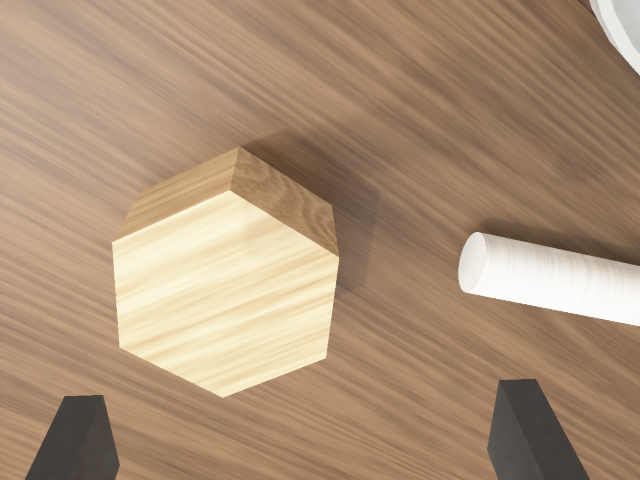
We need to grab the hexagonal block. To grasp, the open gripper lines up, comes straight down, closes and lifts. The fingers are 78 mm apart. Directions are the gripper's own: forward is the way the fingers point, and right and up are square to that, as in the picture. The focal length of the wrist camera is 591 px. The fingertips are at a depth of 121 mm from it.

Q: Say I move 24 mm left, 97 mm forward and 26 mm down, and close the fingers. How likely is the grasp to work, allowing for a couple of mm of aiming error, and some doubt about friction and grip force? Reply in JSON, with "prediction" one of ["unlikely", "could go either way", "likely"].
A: {"prediction": "likely"}
